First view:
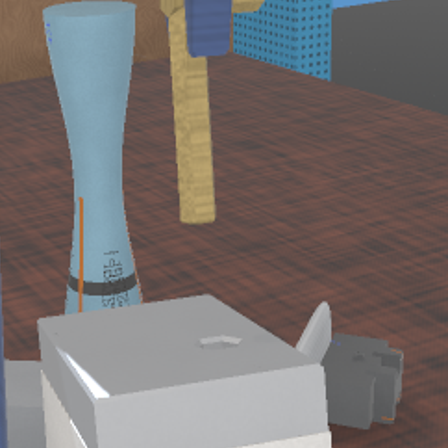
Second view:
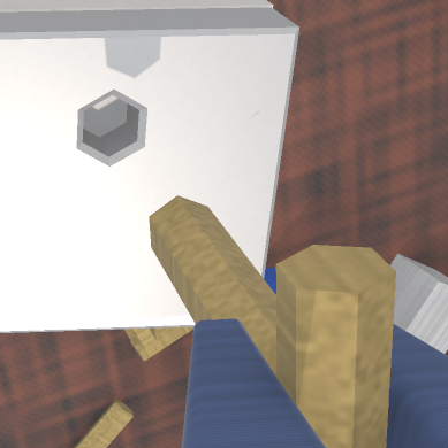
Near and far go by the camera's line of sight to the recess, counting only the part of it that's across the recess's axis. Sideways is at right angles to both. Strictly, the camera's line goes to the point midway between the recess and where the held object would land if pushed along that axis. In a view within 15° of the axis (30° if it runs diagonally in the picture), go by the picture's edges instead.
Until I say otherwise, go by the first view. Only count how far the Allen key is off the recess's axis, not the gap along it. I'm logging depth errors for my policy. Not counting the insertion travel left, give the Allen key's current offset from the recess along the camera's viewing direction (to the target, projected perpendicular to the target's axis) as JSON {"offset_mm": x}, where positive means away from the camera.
{"offset_mm": -4}

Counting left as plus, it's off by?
2 mm

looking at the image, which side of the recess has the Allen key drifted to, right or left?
left

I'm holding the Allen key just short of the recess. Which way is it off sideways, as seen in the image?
Left.

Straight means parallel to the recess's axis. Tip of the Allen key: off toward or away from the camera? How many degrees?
Away, 2°
